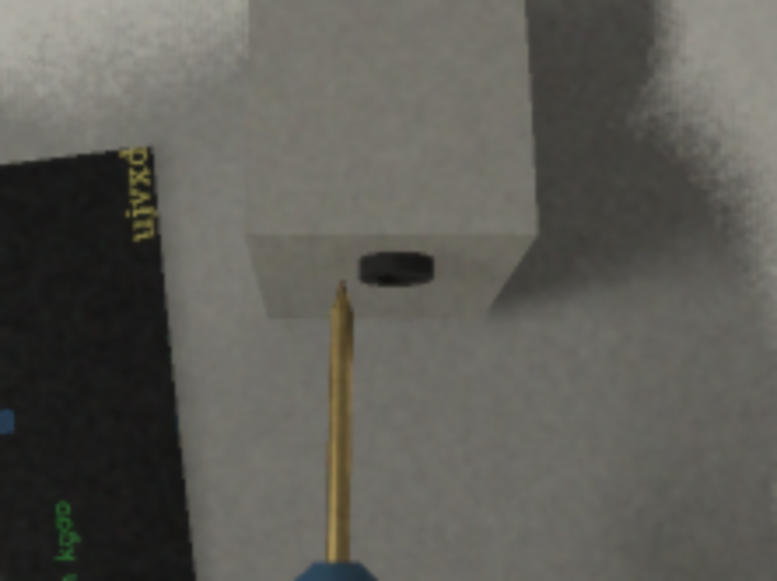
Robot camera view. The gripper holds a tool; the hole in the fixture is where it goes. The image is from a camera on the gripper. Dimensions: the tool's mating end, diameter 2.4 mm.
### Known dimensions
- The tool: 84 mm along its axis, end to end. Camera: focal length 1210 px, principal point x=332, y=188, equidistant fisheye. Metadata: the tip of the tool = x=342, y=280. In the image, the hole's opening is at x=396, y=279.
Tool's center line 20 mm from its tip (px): x=339, y=470
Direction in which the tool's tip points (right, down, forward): [0.02, -0.96, 0.28]
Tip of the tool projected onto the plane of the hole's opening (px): x=342, y=279

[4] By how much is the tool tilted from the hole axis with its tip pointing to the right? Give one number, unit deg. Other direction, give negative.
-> +1
